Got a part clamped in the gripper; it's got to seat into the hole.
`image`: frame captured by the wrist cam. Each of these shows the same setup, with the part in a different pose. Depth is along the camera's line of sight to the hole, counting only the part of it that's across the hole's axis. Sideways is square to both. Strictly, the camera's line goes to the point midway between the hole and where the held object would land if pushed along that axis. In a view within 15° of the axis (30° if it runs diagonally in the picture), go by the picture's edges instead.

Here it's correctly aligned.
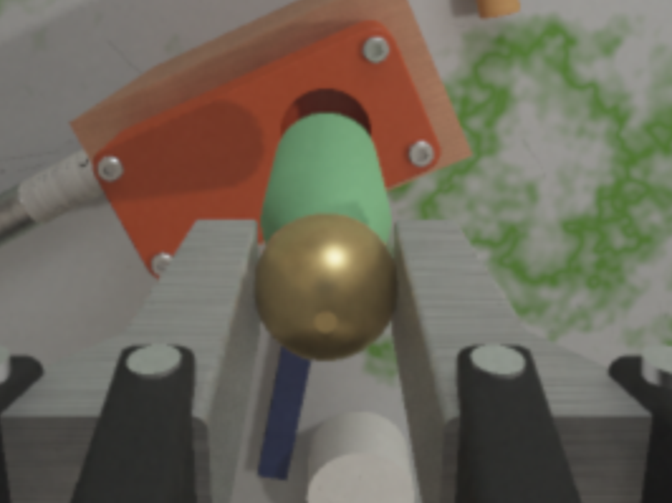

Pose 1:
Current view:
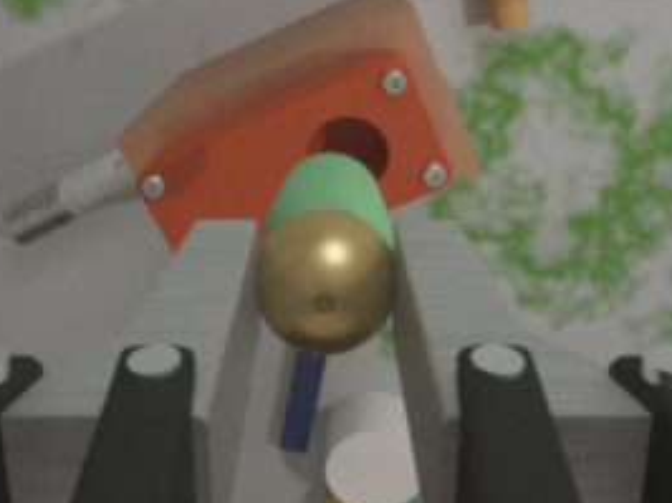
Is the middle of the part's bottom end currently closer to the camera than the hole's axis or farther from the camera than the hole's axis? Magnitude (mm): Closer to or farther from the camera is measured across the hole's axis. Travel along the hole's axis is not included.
closer, 3.7 mm

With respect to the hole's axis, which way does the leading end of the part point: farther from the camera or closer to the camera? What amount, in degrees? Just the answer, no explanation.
farther, 12 degrees
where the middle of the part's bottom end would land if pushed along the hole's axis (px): (332, 144)
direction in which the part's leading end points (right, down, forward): [0.02, -0.09, 1.00]

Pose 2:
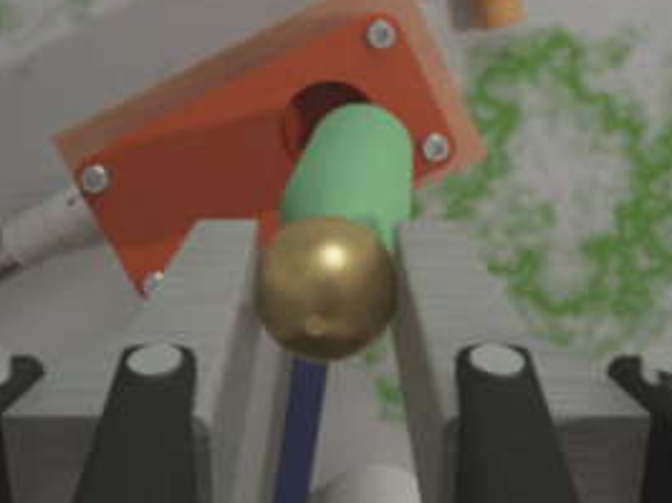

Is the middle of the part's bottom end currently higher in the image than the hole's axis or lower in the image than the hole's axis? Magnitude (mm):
lower, 3.4 mm

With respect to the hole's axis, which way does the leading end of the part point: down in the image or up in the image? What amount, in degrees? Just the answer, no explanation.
up, 8 degrees
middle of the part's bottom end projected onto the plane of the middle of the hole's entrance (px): (357, 143)
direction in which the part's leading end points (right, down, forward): [0.13, -0.29, 0.95]

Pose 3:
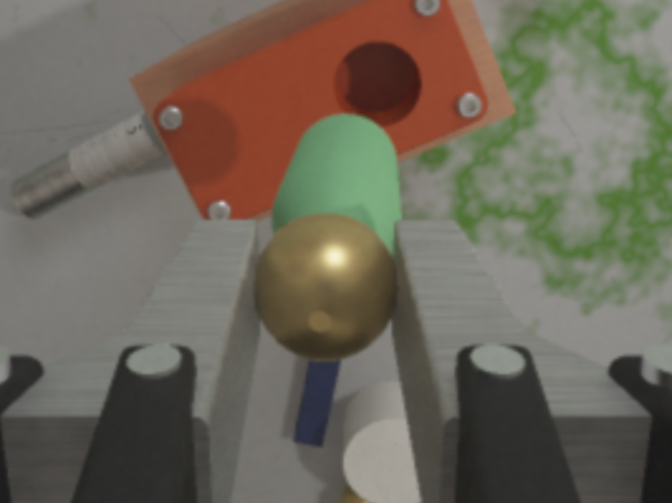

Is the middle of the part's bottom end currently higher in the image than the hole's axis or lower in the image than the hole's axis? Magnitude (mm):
lower, 10.9 mm

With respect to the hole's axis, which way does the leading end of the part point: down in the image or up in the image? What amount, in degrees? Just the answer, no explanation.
0 degrees
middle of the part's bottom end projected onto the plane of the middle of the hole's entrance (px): (346, 124)
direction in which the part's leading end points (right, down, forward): [0.07, -0.25, 0.96]

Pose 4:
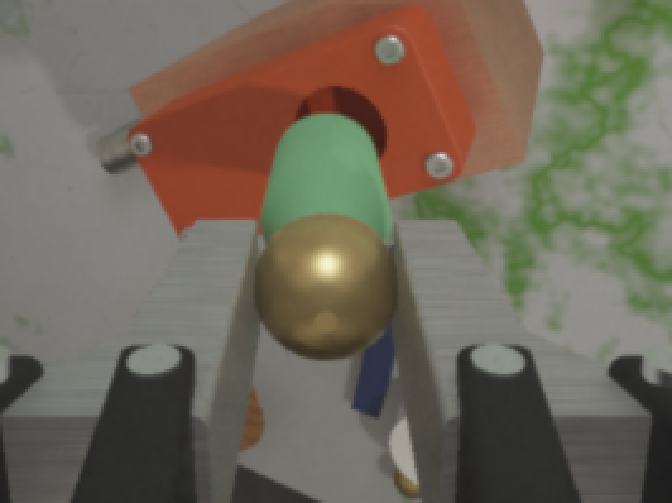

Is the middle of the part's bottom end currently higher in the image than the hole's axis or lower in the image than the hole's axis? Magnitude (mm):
lower, 0.5 mm

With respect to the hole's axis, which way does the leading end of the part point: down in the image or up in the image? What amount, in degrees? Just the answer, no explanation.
down, 9 degrees
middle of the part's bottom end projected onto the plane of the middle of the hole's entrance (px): (347, 135)
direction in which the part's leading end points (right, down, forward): [0.00, -0.26, 0.97]

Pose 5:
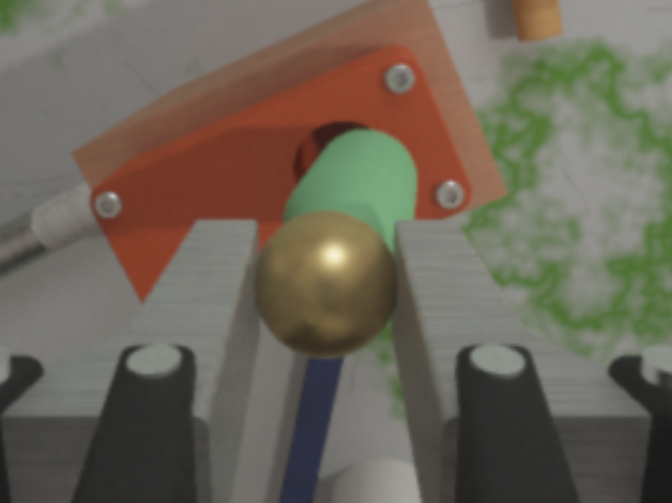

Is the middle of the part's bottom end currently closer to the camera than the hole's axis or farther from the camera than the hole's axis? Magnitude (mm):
closer, 0.3 mm

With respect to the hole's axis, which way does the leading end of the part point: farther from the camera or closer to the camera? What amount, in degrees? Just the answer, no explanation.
farther, 2 degrees
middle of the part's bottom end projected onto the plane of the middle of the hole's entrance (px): (365, 170)
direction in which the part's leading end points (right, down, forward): [0.15, -0.19, 0.97]

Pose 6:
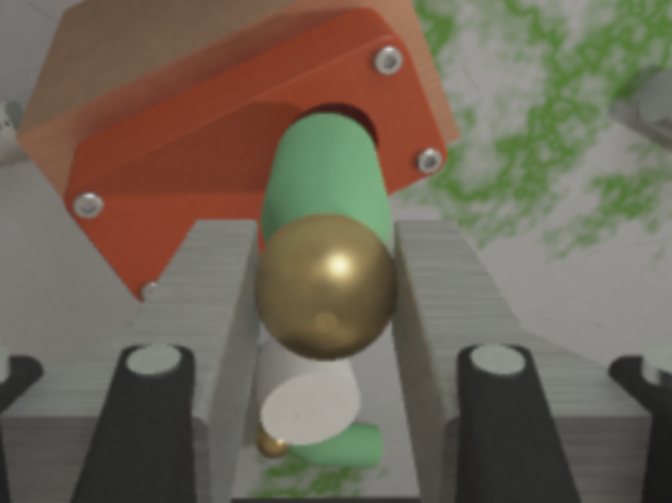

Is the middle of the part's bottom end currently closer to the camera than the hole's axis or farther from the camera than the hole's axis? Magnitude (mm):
closer, 3.0 mm

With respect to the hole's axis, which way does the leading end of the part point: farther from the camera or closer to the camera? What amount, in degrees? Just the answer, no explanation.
farther, 17 degrees
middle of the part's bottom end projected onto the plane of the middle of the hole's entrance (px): (317, 141)
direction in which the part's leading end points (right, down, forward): [0.00, -0.26, 0.97]
